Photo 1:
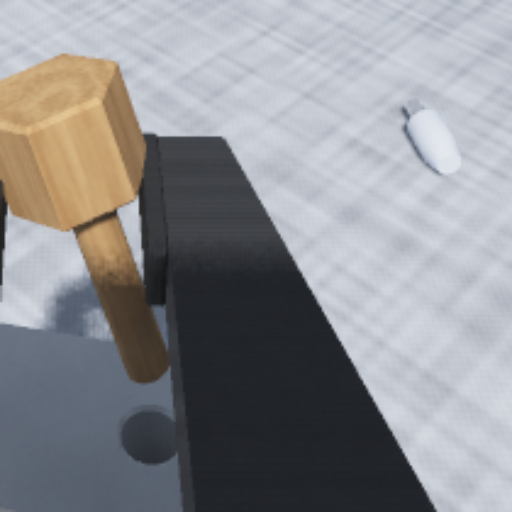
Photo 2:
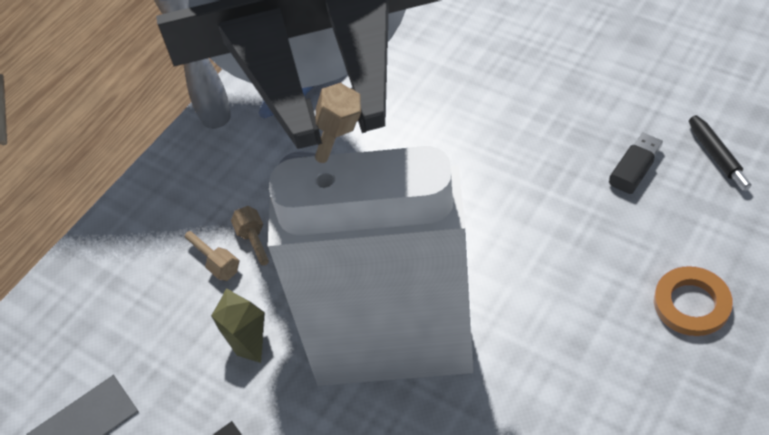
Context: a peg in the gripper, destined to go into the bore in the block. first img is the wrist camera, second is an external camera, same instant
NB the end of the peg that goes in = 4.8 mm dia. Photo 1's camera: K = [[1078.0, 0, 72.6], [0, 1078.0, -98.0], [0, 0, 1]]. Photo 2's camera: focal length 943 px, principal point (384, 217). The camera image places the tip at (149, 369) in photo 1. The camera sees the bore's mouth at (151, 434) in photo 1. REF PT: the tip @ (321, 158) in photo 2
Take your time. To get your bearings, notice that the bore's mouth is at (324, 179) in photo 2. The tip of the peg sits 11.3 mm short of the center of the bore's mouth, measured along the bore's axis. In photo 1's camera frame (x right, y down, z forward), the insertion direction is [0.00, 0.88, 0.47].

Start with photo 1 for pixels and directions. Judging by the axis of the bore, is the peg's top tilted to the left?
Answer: Yes
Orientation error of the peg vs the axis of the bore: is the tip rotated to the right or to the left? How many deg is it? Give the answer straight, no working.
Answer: 19 degrees right
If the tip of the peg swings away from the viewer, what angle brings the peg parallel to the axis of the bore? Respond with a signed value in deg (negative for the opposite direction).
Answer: 8
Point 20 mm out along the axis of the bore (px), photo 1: (157, 305)
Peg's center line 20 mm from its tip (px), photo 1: (91, 211)
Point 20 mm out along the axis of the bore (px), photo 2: (316, 143)
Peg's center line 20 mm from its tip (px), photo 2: (332, 125)
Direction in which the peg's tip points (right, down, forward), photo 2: [-0.25, 0.49, 0.83]
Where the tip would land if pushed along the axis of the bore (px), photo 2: (326, 178)
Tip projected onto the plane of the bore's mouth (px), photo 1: (146, 439)
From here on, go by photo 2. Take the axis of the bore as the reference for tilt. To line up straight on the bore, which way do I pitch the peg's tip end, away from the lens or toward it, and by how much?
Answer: Toward the lens, 10°
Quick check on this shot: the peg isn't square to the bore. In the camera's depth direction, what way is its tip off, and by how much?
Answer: Away from the camera, 10°
